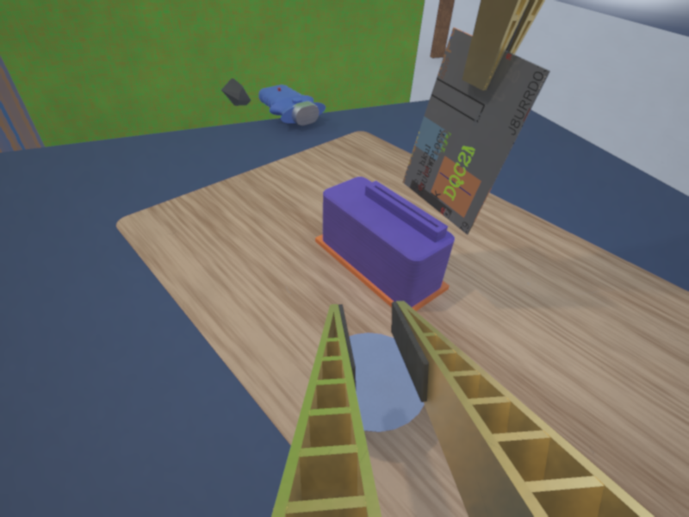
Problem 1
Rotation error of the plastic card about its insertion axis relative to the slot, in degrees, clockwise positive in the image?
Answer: +4

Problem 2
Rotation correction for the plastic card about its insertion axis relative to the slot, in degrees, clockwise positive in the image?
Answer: -4

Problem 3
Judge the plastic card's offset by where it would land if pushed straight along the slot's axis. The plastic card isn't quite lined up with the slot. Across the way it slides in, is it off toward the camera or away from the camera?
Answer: toward

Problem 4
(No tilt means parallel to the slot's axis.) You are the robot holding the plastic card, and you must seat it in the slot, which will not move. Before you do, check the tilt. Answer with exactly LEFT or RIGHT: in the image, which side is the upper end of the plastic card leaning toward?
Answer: RIGHT

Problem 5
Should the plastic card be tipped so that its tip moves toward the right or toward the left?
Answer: Its tip should move toward the right.

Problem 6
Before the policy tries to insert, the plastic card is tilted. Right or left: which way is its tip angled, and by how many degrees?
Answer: Left, 8 degrees

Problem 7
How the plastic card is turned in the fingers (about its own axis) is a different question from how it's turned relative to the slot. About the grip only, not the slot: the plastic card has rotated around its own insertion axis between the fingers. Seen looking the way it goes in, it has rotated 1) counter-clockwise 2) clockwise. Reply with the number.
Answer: 2

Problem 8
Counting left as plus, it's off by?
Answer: -17.1 mm

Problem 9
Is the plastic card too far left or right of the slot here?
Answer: right

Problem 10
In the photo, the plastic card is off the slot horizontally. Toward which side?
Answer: The right side
